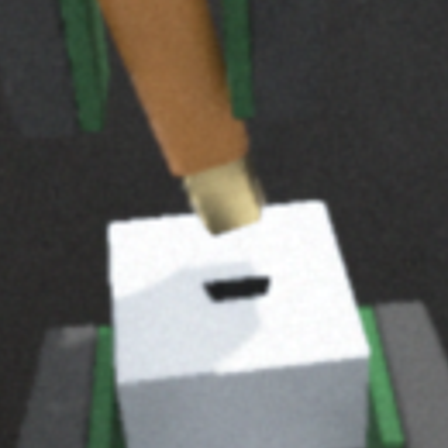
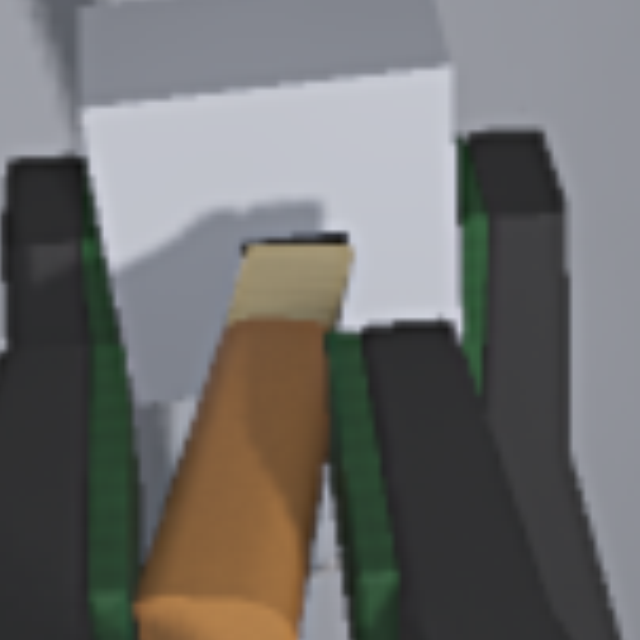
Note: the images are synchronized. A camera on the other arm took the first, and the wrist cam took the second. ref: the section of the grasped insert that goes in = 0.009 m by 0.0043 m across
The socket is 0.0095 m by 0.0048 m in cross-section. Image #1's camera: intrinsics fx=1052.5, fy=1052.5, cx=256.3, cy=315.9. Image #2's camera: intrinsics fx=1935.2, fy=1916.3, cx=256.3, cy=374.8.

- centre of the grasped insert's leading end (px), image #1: (234, 222)
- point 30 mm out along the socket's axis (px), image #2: (327, 501)
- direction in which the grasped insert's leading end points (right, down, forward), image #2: [0.17, -0.67, 0.72]

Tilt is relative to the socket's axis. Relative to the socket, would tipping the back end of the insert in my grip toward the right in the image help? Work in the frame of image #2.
Yes

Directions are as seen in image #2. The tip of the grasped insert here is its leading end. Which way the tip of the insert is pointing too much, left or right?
It points too much to the right.
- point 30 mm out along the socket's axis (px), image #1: (224, 78)
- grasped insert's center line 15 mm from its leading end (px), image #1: (199, 125)
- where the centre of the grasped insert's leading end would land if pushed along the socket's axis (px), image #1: (237, 265)
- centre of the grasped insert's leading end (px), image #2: (303, 264)
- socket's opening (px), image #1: (238, 288)

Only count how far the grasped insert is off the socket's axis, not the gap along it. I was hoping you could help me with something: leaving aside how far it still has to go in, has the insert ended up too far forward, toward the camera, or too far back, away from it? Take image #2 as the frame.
forward

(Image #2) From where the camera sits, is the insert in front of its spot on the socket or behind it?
in front
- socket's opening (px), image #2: (296, 258)
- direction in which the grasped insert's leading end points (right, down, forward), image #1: [0.27, 0.70, 0.66]
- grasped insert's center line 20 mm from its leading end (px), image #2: (261, 432)
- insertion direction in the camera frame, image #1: [0.04, 0.76, 0.65]
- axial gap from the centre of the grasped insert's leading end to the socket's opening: 7.1 mm
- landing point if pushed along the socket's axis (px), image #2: (296, 213)

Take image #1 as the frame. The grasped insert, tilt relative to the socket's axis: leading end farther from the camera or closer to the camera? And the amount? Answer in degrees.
2° farther

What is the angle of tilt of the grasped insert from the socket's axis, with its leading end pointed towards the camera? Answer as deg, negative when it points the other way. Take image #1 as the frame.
-2
